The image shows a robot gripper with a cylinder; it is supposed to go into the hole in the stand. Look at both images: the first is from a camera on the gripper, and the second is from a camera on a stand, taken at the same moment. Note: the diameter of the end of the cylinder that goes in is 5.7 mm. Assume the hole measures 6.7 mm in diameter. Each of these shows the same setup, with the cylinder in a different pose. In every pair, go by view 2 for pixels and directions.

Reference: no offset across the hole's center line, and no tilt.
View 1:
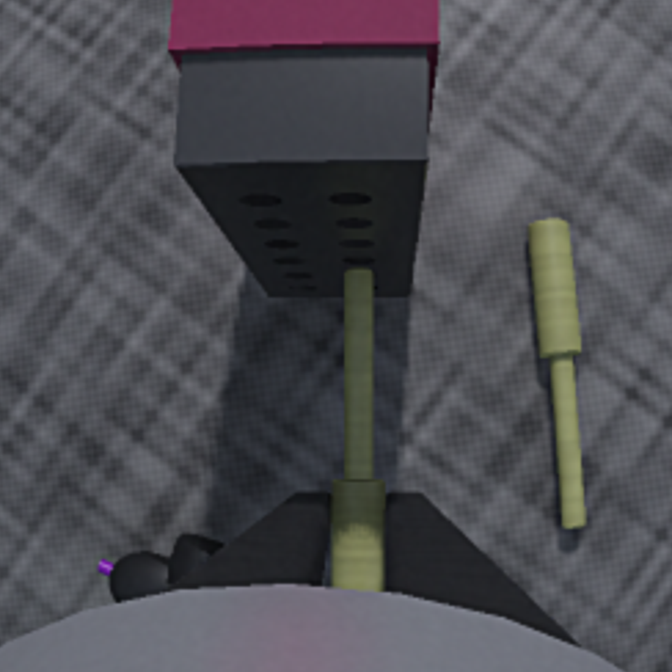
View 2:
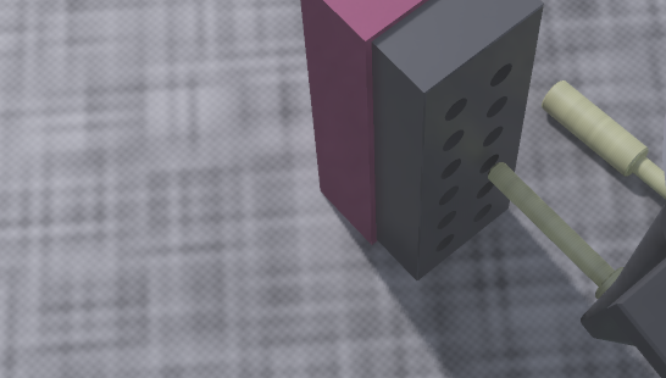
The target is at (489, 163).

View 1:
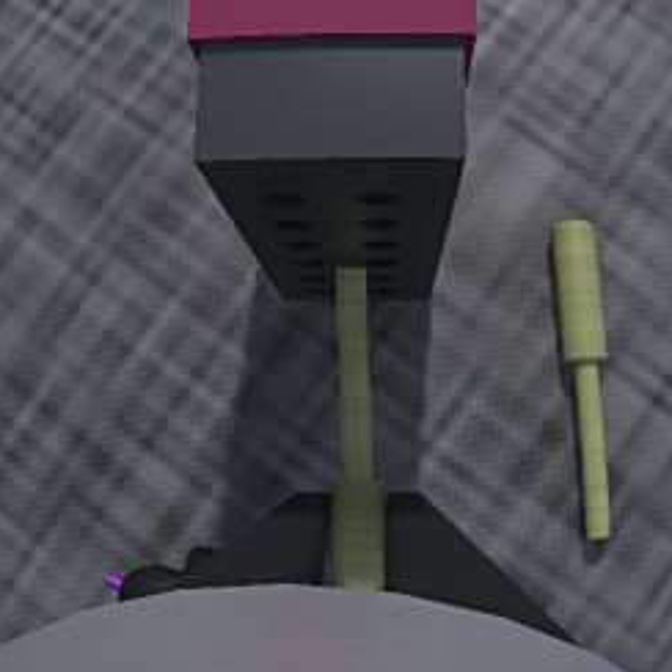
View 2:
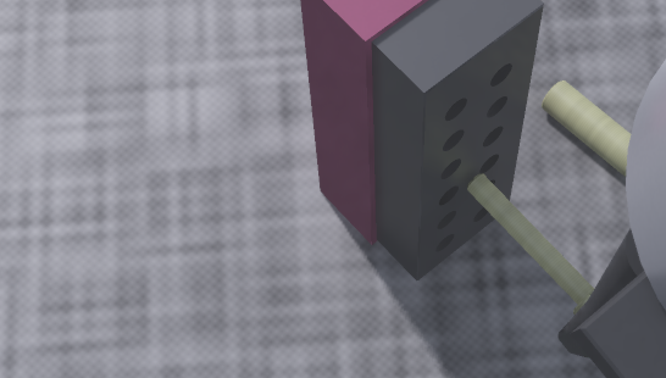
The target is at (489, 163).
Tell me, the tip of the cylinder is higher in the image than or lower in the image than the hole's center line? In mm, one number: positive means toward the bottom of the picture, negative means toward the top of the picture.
6
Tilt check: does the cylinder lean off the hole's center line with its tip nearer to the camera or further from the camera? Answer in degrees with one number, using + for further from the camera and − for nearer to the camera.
-7
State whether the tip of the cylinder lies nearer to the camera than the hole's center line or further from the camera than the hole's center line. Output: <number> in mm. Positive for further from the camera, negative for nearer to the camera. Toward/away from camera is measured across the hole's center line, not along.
-1
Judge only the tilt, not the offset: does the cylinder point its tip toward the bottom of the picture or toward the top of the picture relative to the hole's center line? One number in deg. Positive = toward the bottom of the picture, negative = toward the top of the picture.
-1
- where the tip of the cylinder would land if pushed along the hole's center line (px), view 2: (472, 179)
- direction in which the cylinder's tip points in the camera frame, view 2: [-0.67, -0.72, 0.18]

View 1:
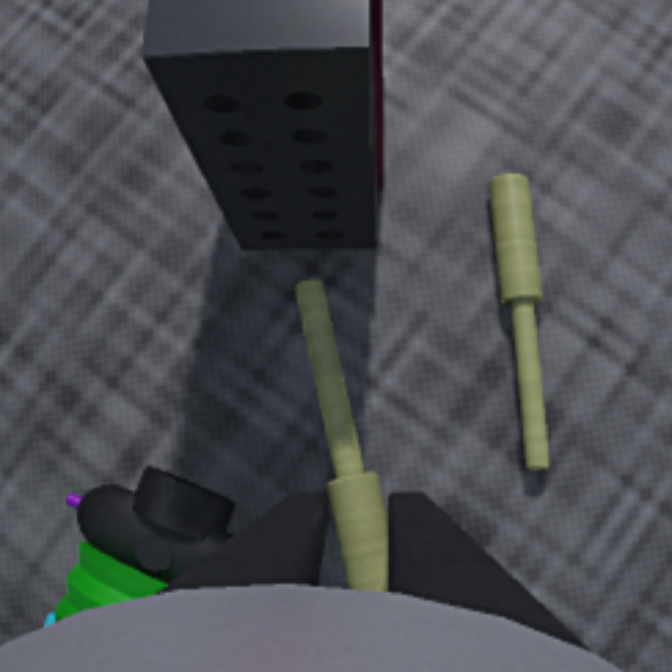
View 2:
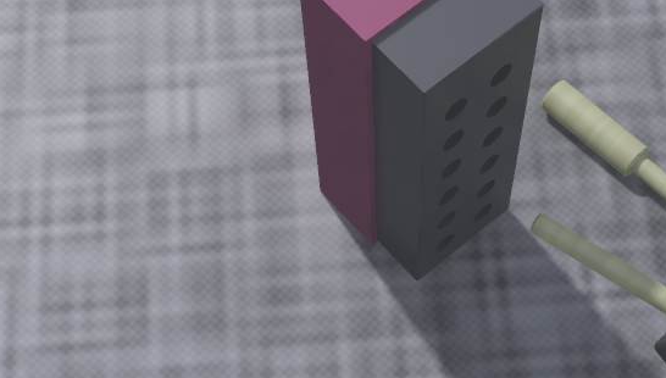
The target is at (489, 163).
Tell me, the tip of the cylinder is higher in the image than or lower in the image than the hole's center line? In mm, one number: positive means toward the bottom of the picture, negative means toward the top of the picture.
2
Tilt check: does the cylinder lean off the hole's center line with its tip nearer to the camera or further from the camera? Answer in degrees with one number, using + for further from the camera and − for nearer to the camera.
-3
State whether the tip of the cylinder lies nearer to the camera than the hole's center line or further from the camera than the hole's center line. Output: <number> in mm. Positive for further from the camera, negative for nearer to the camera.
-1
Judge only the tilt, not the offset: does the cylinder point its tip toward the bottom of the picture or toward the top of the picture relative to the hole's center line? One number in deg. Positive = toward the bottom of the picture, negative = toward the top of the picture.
13
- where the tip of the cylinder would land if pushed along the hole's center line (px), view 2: (482, 169)
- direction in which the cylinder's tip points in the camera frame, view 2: [-0.81, -0.52, 0.28]

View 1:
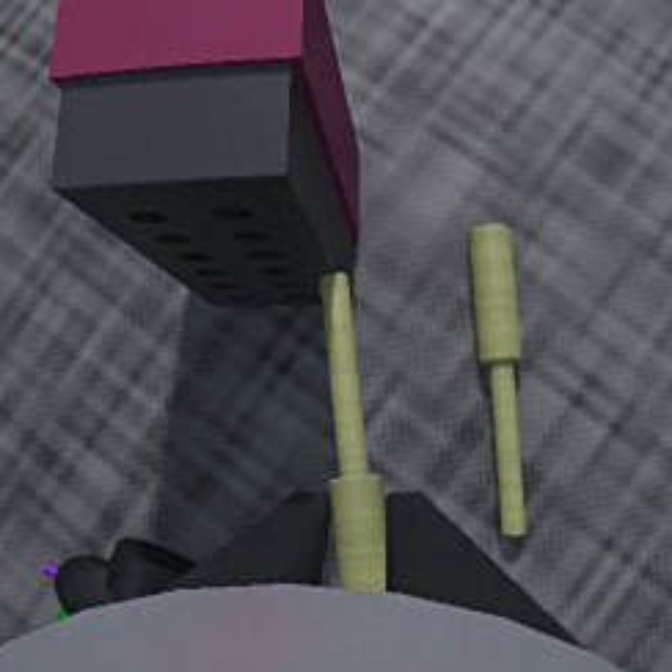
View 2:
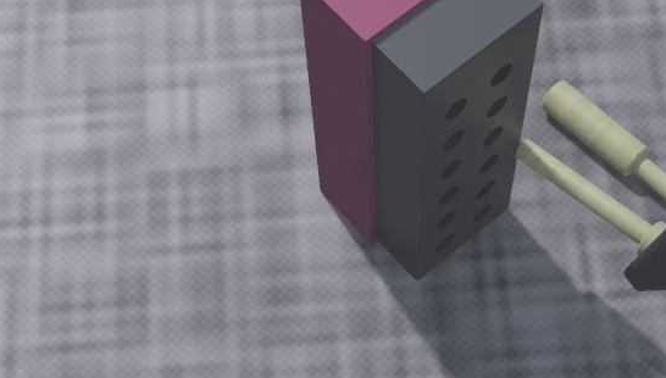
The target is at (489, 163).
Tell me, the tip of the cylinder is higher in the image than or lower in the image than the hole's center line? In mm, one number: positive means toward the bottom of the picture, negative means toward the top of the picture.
-9
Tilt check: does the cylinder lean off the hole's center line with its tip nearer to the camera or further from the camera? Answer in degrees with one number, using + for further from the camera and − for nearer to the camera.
2
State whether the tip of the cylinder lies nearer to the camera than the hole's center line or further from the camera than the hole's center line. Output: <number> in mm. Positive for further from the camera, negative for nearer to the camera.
8
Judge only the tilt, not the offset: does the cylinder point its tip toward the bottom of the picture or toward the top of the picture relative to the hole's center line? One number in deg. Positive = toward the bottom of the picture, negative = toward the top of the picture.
8
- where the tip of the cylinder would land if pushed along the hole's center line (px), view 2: (519, 146)
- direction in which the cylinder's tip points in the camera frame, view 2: [-0.74, -0.57, 0.35]

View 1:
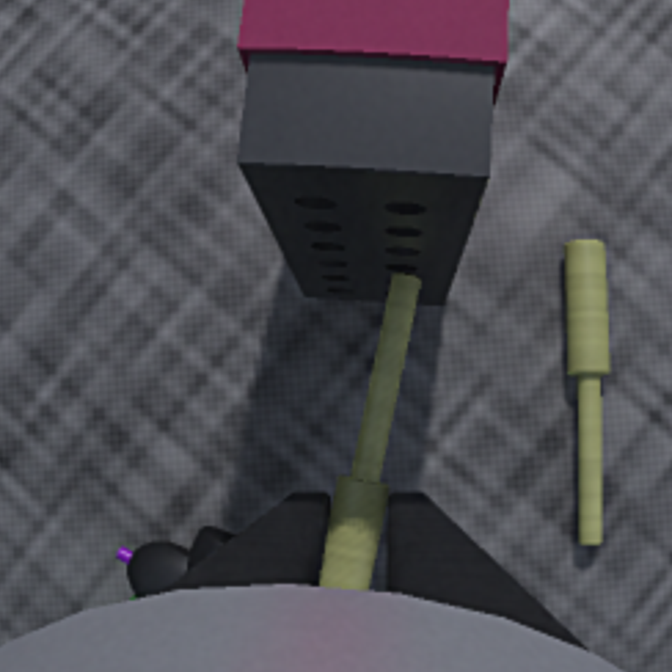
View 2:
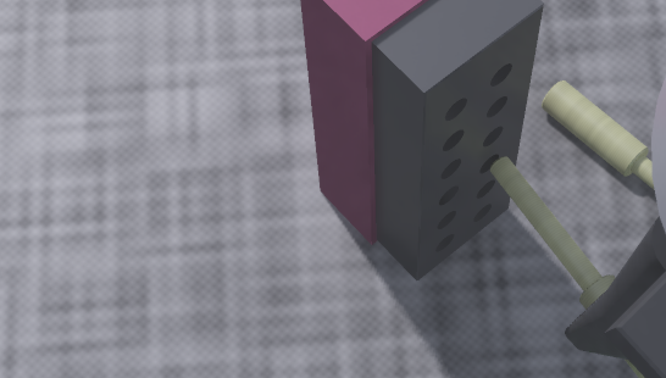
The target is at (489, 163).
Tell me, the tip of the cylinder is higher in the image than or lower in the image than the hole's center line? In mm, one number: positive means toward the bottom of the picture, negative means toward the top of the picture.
-2
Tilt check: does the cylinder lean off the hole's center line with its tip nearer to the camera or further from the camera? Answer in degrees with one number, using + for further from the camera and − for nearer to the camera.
3
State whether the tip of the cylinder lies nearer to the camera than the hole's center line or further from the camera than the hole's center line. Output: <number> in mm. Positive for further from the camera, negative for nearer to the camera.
-1
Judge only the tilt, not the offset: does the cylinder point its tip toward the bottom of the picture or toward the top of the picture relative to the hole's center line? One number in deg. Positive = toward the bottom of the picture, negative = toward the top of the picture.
-7
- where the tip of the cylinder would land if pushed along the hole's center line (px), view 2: (493, 158)
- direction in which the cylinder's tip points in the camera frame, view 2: [-0.55, -0.76, 0.35]

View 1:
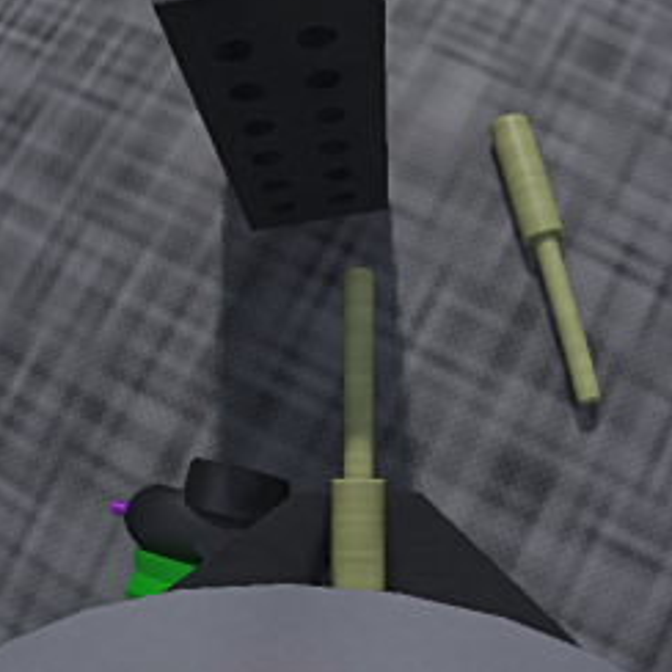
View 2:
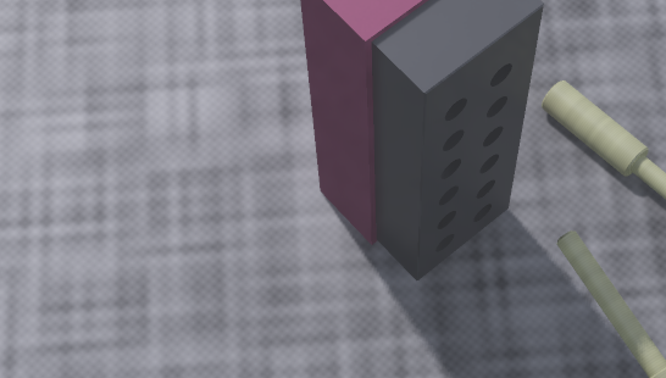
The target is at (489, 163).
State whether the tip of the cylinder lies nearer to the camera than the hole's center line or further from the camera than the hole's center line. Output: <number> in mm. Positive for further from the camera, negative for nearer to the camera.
2
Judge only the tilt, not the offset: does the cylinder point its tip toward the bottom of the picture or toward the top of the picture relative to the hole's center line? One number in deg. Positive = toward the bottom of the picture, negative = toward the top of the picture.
-11
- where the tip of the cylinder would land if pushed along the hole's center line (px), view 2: (492, 164)
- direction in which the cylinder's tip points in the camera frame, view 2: [-0.53, -0.81, 0.25]
